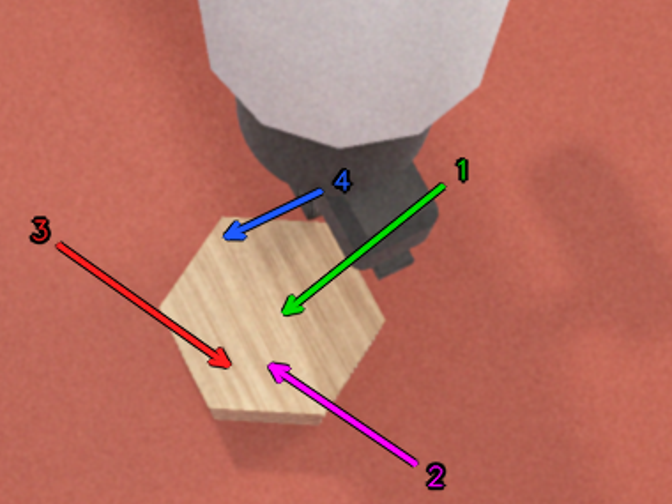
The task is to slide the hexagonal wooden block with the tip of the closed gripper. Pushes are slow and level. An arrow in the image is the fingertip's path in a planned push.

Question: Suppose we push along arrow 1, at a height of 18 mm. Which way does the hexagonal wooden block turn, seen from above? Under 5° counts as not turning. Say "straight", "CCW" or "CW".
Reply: straight

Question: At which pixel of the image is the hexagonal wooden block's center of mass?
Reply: (271, 324)

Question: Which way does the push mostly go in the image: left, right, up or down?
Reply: left

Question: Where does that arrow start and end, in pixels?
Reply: From (442, 186) to (285, 312)
